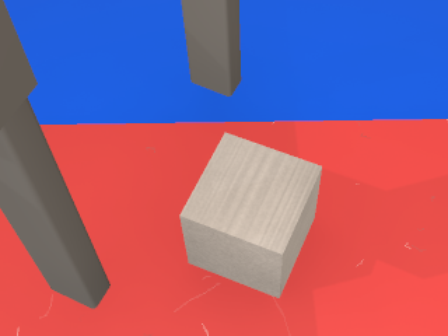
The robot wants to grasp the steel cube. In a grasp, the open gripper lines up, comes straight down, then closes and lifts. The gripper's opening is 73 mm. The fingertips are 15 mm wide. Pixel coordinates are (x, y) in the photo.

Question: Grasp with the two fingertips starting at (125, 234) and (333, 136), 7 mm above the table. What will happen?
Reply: It slips out as the fingers close.
